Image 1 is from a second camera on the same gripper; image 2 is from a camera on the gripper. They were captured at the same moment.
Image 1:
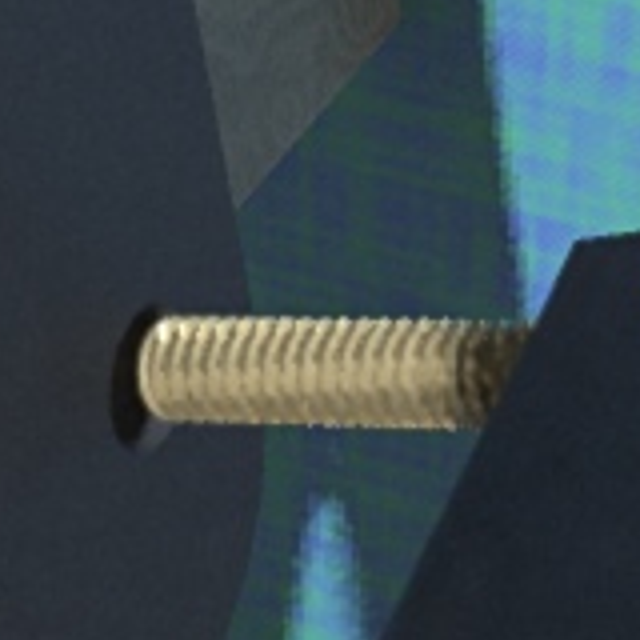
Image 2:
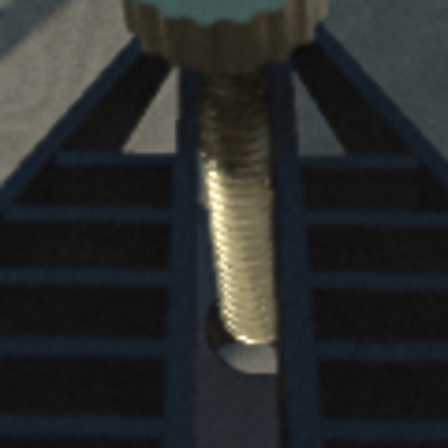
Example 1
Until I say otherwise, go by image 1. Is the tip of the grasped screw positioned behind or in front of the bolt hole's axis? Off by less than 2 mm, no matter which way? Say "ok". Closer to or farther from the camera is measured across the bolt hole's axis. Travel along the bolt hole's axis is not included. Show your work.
Image 1: tip at [167, 368], bolt hole at [149, 378]
Image 2: tip at [259, 312], bolt hole at [258, 329]
Let g be the gap along the axis, d the offset away from image 1's camera, and s the offset downward in image 1
s ≈ -0.7 mm
In image 1 it looks 0.9 mm out along the axis: 0.88 g + 0.48 d = 0.9
In image 2 it looks -0.2 mm across the axis (right is positive): 0.51 d + 0.86 s = -0.2
Solving: g = 0.6 mm, d = 0.8 mm
Answer: ok
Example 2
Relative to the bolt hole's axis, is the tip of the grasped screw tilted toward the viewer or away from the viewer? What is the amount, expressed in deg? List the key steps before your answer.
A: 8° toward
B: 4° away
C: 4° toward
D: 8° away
If it were straight, the grasped screw would be seen about 62° from end-on
It's seen about 54° from end-on
Its tail end leans 62 - 54 = 8° toward the viewer, so its tip points away from the viewer
Answer: D
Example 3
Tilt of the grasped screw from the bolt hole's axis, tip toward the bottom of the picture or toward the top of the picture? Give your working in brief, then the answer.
Tip at [167, 368]
20 mm back along its center line: [479, 374]
If it were straight, that would be at [497, 412]
The difference has a component of 34.3 px toward the top of the picture
At about 18.94 px/mm, that's 34.3 / 18.94 = 1.8 mm
Its tail end leans asin(1.8 / 20) = 5° that way, so its tip points toward the bottom of the picture
Answer: down
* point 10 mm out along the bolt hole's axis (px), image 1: [311, 400]
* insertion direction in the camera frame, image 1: [-0.94, -0.08, 0.32]
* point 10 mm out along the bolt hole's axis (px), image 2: [271, 246]
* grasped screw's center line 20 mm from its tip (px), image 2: [242, 150]
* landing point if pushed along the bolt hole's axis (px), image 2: [258, 317]
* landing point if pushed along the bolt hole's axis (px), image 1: [158, 367]
